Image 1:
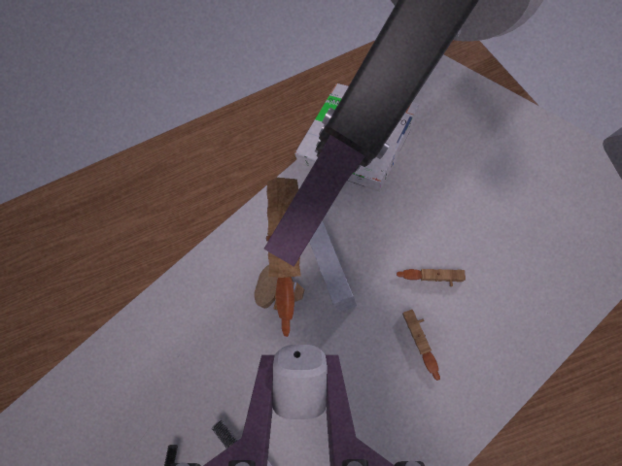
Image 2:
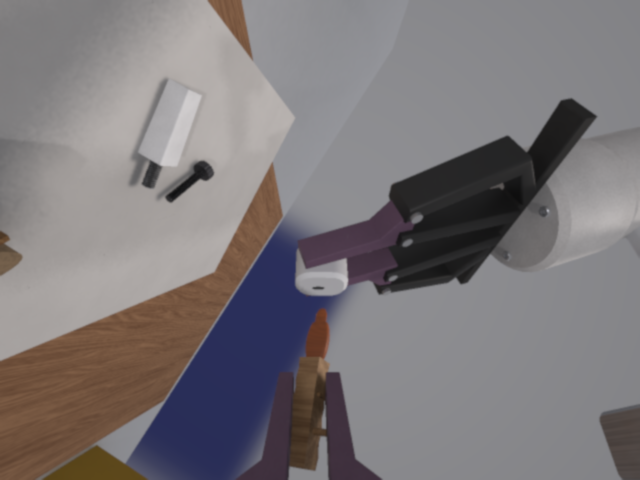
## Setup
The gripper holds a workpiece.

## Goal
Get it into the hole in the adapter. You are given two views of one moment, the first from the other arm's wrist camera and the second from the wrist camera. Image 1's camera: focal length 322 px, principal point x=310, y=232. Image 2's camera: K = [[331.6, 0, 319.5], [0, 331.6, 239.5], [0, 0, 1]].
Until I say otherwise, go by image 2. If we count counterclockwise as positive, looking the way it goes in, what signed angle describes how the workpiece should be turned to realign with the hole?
-29°

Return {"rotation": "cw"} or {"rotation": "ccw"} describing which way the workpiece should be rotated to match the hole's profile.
{"rotation": "cw"}

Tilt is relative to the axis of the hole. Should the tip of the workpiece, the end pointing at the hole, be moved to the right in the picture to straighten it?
No

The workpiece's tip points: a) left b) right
b

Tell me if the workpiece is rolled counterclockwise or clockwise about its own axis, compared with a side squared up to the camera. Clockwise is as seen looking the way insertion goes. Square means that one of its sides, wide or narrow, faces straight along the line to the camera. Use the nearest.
counterclockwise

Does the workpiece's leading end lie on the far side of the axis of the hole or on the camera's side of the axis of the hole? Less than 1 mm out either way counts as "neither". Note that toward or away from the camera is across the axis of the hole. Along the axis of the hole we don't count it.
far side

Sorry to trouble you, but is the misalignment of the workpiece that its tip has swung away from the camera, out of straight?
No

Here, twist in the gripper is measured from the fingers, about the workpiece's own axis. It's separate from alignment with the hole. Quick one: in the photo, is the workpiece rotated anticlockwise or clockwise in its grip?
It's rotated anticlockwise in its grip.

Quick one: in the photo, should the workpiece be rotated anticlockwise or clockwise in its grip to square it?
It should be rotated clockwise in its grip.
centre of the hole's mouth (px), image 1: x=297, y=354
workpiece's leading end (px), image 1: x=285, y=335
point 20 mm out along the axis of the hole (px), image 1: x=297, y=299
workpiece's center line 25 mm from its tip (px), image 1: x=284, y=263
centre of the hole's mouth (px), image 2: x=318, y=288
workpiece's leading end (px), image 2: x=322, y=309
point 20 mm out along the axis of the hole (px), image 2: x=318, y=334
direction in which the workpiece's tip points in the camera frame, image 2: [0.14, -0.81, 0.56]
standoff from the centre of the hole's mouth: 7.7 mm
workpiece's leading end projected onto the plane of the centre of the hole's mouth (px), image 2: x=322, y=292
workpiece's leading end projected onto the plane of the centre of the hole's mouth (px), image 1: x=285, y=356
